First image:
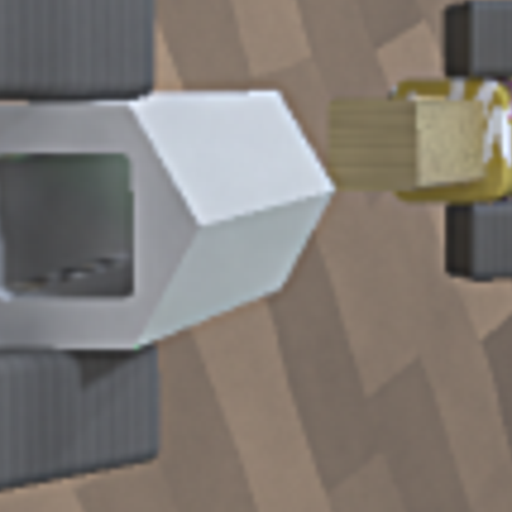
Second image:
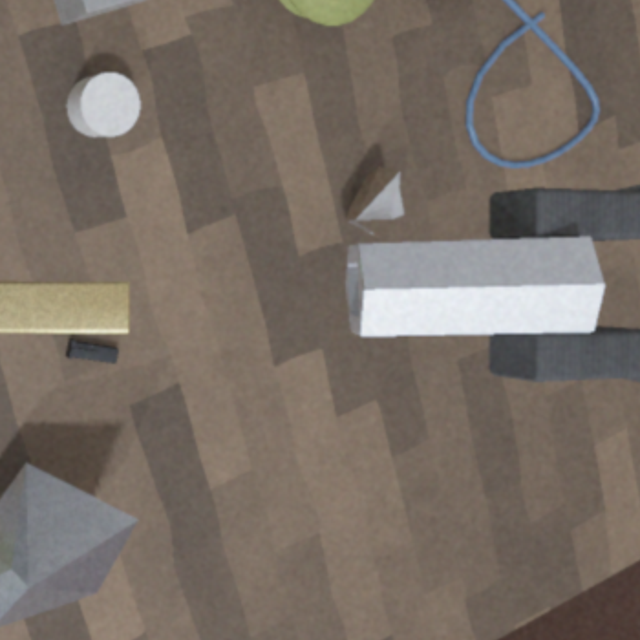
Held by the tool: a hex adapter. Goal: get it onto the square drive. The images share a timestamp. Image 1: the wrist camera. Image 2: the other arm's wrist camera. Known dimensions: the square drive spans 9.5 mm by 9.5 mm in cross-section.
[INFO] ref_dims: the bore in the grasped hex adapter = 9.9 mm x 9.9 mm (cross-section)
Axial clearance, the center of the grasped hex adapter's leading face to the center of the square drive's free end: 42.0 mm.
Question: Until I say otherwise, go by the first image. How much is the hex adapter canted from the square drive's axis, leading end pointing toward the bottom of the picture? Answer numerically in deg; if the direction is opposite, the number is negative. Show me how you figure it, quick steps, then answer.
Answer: Leading end at (224,190)
30 mm back along its center line: (110,215)
If it were straight, that would be at (89,203)
The difference has a component of 13.3 px toward the bottom of the picture
At about 13.89 px/mm, that's 13.3 / 13.89 = 1.0 mm
Its tail end leans asin(1.0 / 30) = 2° that way, so its leading end points toward the top of the picture
So: -2

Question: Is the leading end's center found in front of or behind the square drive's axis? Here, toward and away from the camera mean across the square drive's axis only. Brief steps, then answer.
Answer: The first image: leading end at (224,190), square drive at (372,144)
The second image: leading end at (353,289), square drive at (129,306)
Let g be the gap along the axis, d the offset away from the first image's camera, and s the offset downward in the first image
s ≈ 3.2 mm
In the first image it looks 12.7 mm out along the axis: 0.26 g + 0.97 d - 0.02 s = 12.7
In the second image it looks 42.0 mm out along the axis: 1.0 g + 0.03 d = 42.0
Solving: g = 41.9 mm, d = 1.9 mm
So: behind

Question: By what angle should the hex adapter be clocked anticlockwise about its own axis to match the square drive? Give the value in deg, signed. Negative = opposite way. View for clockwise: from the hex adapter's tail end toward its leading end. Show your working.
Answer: Across its leading end, its midline runs from (222,92) to (226,287)
Matched to the square drive, that would run from (222,92) to (226,287)
So it's rolled about 0°
So: 0

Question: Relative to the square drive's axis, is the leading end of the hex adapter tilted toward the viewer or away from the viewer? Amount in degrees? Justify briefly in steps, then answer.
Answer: If it were straight, the hex adapter would be seen about 19° from end-on
It's seen about 16° from end-on
Its tail end leans 19 - 16 = 3° toward the viewer, so its leading end points away from the viewer
So: away, 3 deg

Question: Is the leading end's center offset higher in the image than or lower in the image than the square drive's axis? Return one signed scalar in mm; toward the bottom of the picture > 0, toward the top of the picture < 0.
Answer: 3.2

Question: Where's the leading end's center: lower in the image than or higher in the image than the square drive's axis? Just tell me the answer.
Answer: lower

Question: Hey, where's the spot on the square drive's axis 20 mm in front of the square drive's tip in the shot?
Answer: (317,147)

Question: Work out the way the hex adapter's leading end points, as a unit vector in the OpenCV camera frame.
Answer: [0.13, -0.04, 0.99]

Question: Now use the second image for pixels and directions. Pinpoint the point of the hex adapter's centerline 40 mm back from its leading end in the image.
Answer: (580,283)

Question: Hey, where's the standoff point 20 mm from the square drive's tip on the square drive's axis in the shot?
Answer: (236,307)

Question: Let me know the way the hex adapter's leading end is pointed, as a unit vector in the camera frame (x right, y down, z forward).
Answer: [-0.99, 0.03, 0.12]

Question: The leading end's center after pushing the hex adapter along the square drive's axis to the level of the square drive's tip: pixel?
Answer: (129,289)

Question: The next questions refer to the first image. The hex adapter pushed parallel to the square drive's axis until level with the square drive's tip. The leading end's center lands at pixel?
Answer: (357,176)

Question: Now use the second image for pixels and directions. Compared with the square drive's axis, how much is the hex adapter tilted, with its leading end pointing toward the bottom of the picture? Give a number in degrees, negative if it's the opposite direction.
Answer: 2

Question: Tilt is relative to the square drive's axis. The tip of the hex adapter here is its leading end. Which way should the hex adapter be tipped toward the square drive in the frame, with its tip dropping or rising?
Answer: rising

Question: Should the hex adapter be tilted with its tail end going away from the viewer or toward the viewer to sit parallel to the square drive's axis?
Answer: away

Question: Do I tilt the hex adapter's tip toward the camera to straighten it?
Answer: Yes.
